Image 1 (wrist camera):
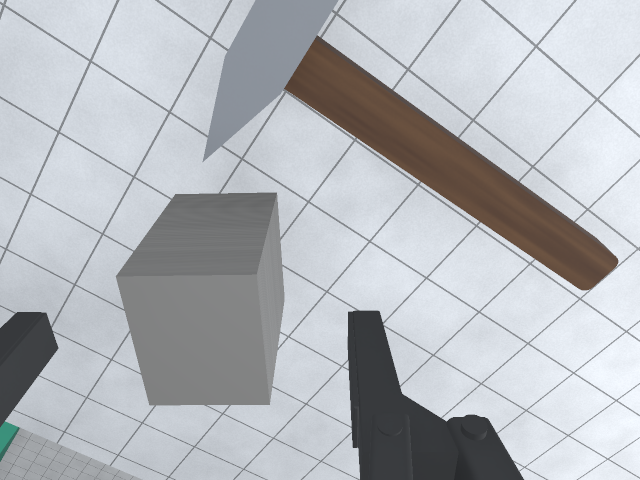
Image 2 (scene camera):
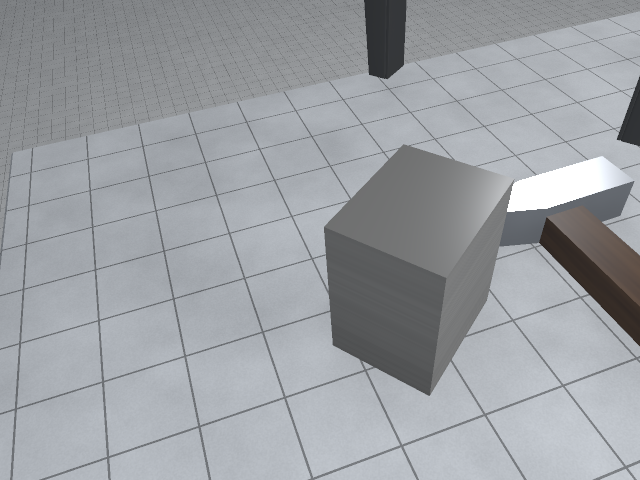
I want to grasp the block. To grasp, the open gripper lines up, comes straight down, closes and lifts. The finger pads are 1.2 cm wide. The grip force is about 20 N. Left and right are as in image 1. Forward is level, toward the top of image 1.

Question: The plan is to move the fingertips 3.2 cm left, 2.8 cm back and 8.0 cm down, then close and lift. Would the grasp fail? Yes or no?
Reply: Yes

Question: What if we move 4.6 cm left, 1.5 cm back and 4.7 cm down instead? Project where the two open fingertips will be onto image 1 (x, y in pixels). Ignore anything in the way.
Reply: (1, 279) and (212, 277)

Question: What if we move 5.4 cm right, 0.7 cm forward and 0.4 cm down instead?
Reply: (259, 301) and (560, 299)
